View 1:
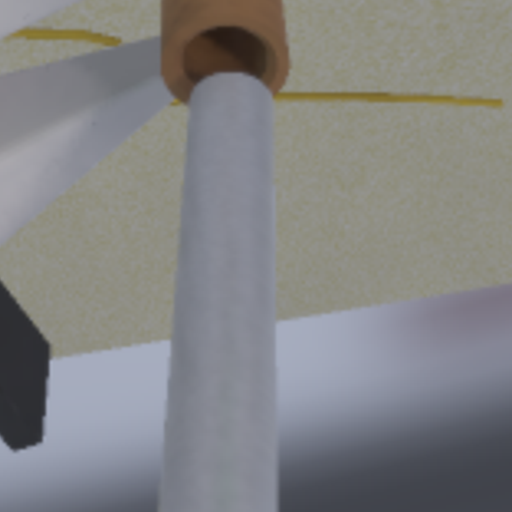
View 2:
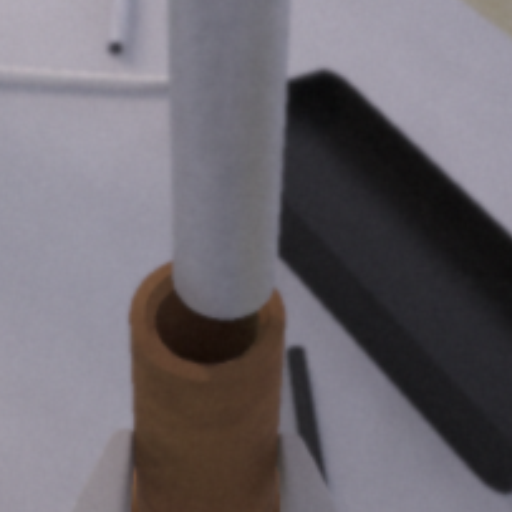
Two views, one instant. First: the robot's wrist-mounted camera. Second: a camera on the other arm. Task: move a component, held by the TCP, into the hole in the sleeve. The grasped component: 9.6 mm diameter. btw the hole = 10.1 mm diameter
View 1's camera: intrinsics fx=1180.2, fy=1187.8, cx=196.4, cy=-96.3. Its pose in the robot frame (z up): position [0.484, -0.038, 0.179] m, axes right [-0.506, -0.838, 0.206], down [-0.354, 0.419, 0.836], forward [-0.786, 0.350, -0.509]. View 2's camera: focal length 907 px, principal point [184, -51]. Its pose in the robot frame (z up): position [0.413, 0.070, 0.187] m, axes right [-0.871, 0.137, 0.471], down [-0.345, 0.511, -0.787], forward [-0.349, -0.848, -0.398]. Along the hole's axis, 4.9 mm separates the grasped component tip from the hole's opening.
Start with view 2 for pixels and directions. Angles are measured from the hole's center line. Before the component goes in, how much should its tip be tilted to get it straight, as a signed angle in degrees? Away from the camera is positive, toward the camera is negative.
-4°
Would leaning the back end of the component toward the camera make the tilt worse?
Yes
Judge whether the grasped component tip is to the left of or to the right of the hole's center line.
right
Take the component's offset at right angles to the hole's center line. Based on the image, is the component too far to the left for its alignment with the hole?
No
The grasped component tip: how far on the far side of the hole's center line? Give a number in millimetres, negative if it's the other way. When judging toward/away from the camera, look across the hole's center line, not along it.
0
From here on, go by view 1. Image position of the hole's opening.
[225, 66]
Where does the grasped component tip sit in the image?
[231, 104]
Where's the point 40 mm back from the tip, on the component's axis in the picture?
[220, 434]
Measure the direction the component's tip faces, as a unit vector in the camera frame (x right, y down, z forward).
[0.05, -0.55, 0.83]
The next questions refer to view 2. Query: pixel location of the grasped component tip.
[224, 275]
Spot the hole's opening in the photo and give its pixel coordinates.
[207, 312]
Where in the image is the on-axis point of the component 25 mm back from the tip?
[227, 59]
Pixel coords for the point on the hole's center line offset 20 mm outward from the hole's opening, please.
[209, 145]
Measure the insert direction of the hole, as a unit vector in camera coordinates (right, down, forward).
[0.00, 0.90, 0.44]
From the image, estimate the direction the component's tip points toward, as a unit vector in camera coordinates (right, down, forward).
[0.01, 0.87, 0.50]
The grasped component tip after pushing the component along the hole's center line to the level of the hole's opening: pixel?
[223, 313]
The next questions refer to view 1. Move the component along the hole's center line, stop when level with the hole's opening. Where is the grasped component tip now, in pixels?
[230, 75]
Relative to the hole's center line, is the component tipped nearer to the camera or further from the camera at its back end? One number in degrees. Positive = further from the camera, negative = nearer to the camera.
1
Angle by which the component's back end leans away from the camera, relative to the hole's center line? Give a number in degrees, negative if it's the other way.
1
